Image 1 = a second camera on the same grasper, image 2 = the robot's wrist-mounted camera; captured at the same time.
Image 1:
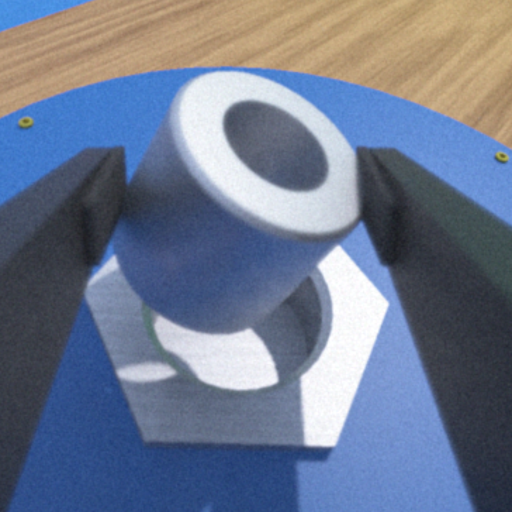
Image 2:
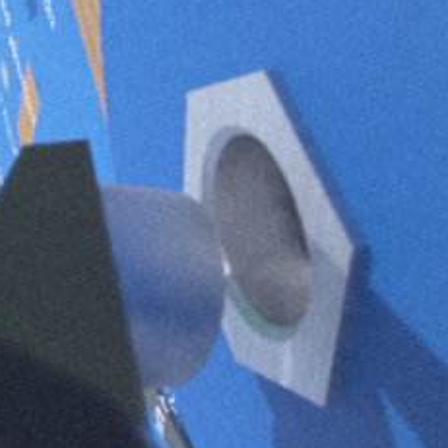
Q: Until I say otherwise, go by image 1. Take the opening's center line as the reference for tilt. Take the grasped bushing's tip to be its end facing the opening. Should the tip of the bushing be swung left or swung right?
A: It should be swung right.
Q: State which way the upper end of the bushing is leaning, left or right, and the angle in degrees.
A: Right, 21 degrees
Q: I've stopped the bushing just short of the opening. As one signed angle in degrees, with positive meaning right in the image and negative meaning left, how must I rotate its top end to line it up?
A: -21°
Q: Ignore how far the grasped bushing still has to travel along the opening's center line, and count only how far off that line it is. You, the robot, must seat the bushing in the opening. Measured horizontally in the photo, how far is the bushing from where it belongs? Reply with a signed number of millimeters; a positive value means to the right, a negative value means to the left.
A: -8.7 mm
